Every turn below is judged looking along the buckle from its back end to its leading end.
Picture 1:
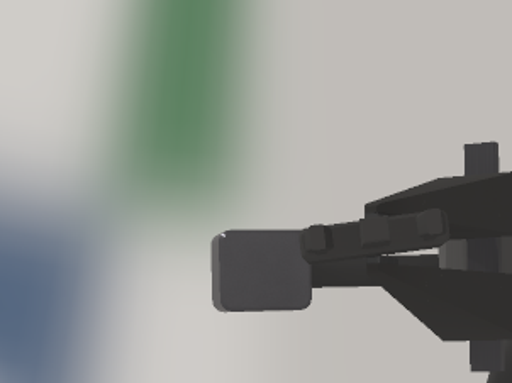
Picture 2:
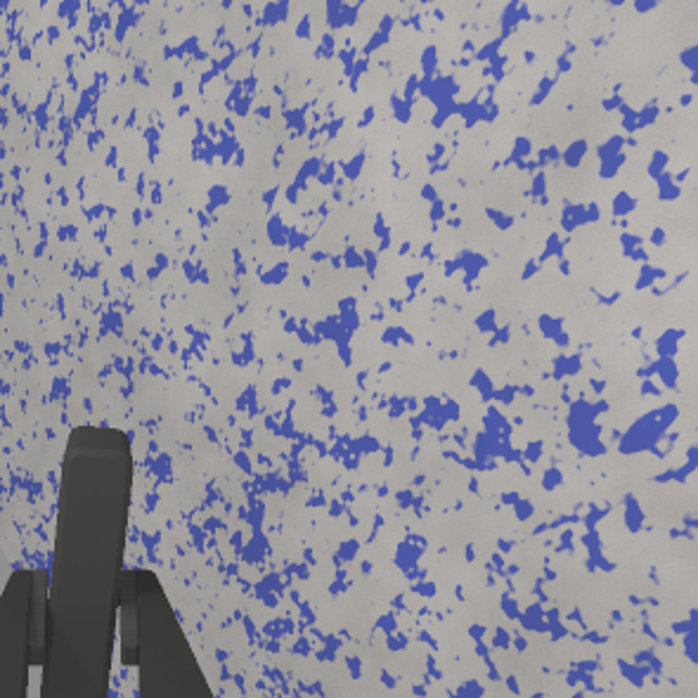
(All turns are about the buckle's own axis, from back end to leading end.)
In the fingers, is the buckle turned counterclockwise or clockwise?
Clockwise

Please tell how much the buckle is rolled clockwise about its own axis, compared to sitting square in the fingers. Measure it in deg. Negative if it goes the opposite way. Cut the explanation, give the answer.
5.6
